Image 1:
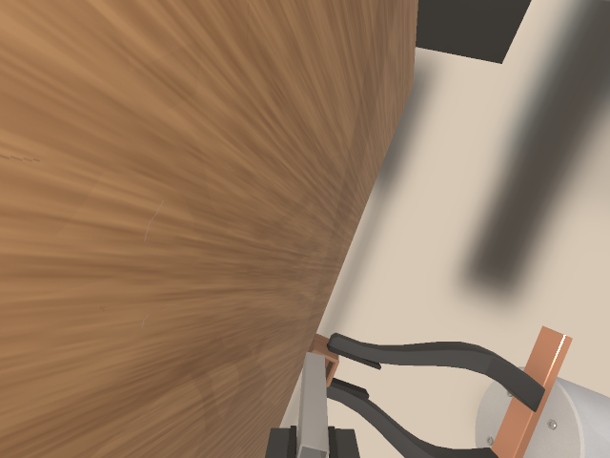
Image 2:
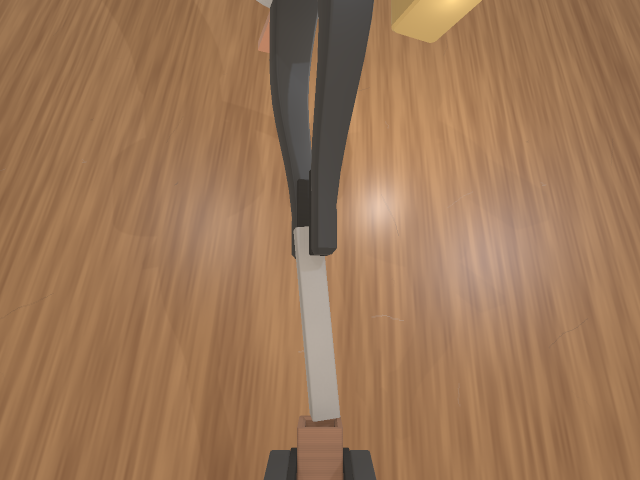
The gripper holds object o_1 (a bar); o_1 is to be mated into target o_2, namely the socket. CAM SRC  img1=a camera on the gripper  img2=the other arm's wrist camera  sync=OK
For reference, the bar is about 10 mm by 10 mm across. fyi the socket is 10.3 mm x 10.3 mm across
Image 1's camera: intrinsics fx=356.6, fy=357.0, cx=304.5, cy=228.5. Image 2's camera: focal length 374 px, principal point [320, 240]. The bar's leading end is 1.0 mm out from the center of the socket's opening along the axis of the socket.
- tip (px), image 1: [313, 362]
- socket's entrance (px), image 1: [320, 368]
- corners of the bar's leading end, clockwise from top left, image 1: [306, 351], [324, 355], [320, 373], [302, 369]
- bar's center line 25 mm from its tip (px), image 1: [313, 388]
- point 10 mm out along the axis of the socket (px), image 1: [320, 375]
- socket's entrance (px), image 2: [319, 421]
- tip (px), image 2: [324, 414]
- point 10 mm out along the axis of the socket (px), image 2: [319, 391]
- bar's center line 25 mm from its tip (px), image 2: [318, 345]
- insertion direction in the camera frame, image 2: [0.00, 0.98, -0.18]
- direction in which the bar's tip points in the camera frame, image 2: [0.09, 0.99, -0.10]
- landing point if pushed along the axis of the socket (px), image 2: [324, 417]
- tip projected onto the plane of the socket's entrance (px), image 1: [313, 361]
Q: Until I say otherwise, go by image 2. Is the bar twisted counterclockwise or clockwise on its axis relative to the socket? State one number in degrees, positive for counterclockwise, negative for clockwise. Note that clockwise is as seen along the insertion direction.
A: 9.2
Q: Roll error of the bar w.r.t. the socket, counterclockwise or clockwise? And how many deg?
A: 9.2° counterclockwise
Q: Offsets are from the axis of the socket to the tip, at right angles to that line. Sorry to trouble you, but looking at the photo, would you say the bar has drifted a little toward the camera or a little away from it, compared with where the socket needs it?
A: away
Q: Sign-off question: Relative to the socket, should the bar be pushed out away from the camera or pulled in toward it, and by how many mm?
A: In toward the camera, 5 mm
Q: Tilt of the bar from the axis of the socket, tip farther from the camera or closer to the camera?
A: farther
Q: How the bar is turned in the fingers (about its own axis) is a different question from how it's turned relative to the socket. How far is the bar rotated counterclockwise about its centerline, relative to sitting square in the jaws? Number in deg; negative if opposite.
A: -13.0
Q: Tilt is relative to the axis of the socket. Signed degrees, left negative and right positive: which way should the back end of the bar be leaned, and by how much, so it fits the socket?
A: +5.4°
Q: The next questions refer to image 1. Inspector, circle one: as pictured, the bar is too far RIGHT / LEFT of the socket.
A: Left
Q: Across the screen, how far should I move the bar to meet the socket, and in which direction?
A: 4 mm to the right
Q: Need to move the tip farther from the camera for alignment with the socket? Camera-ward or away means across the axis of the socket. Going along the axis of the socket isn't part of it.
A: yes
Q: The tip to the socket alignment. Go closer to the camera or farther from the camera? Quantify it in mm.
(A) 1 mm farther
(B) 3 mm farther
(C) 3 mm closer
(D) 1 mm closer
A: B
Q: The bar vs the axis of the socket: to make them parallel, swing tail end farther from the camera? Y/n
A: no
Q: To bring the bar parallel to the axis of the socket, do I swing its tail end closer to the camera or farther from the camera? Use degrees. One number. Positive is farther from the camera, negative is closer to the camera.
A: -6.5
